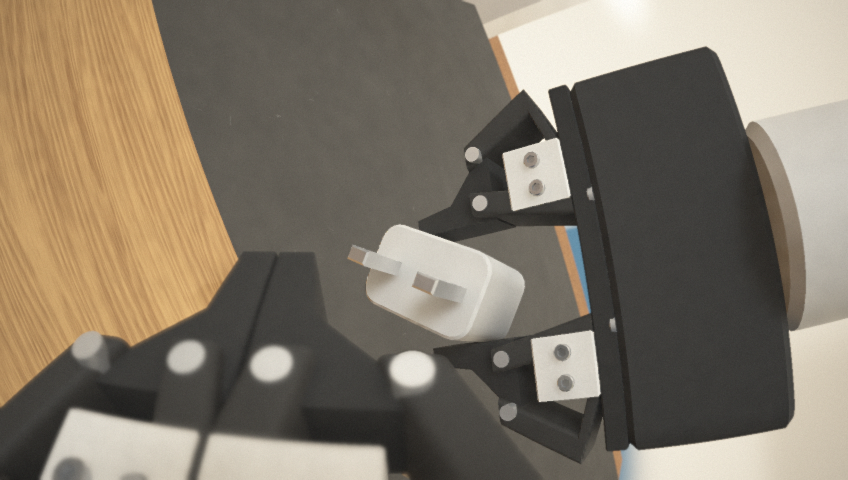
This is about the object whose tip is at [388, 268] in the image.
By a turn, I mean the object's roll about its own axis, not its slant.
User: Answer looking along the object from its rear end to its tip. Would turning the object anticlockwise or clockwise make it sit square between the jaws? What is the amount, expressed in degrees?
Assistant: clockwise, 28°
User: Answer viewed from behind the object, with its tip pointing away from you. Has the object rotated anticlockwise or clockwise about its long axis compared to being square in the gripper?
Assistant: anticlockwise
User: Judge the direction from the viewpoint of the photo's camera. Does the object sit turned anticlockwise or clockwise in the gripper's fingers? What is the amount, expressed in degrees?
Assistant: clockwise, 28°
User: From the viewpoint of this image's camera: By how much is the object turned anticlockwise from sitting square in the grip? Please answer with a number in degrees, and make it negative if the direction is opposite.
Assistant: -28
